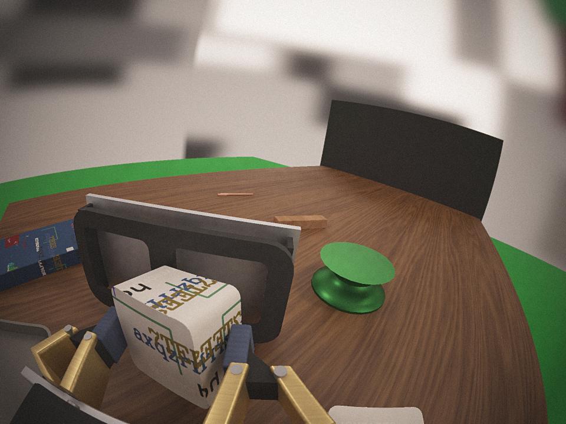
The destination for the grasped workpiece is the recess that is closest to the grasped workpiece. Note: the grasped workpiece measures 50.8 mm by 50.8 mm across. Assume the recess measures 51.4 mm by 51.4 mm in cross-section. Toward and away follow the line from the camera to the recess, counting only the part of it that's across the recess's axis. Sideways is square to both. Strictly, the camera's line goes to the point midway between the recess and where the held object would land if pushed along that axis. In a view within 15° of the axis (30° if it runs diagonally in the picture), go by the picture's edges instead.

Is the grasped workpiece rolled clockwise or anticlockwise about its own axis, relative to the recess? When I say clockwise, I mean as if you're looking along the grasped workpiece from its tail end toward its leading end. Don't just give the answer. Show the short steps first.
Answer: Across its leading end, its midline runs from (194,274) to (205,353)
Matched to the recess, that would run from (201,277) to (199,350)
So it's rolled about 9° anticlockwise
=> anticlockwise
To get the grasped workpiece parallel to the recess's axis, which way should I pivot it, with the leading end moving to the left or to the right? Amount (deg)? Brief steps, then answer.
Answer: Leading end at (199,318)
30 mm back along its center line: (159,348)
If it were straight, that would be at (182,364)
The difference has a component of 27.6 px to the left
At about 2.31 px/mm, that's 27.6 / 2.31 = 11.9 mm
Its tail end leans asin(11.9 / 30) = 23° that way, so its leading end points to the right
=> 23° left
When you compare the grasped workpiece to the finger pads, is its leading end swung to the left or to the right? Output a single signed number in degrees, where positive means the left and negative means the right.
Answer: -20
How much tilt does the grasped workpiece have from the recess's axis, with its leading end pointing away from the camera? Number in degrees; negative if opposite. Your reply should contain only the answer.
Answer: 3
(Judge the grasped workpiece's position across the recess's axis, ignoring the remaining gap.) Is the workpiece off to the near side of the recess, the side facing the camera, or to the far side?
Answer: far
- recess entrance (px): (217,294)
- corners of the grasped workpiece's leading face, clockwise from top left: (160,263), (240,287), (244,369), (173,338)
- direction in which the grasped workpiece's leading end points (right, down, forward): [0.35, -0.13, 0.93]
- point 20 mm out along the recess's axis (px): (208,319)
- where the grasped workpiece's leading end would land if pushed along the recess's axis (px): (207,298)
